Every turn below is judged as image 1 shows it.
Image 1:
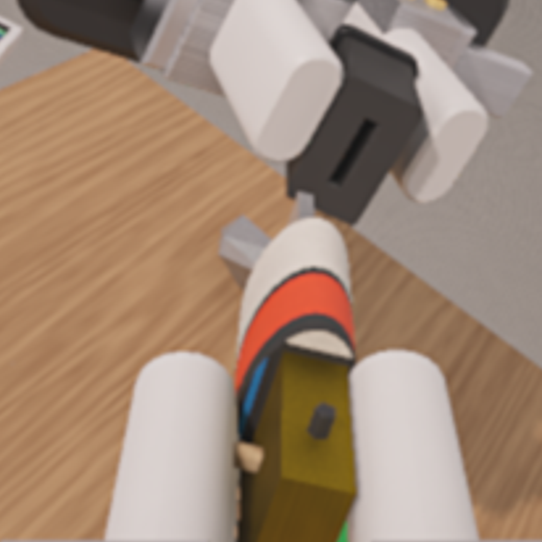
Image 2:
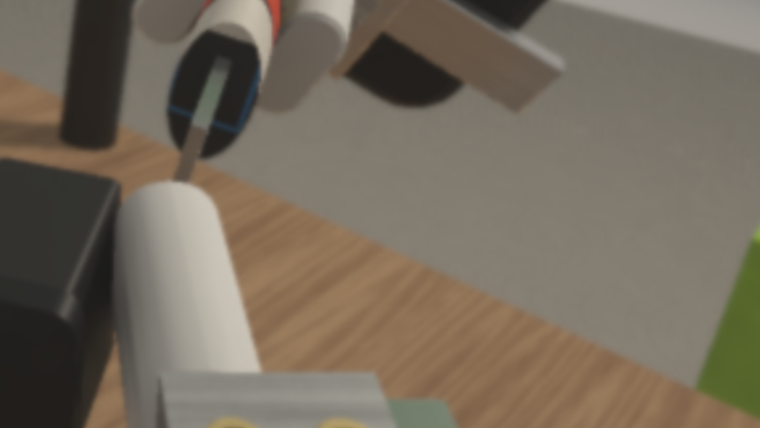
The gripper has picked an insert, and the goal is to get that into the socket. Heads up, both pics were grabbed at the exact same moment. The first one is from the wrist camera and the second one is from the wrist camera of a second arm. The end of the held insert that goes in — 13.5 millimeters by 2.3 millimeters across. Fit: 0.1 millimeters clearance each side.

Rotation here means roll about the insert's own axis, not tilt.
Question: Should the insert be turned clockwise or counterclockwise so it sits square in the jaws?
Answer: Counterclockwise

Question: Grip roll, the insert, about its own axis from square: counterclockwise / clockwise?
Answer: Clockwise

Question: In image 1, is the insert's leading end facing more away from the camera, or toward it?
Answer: Away
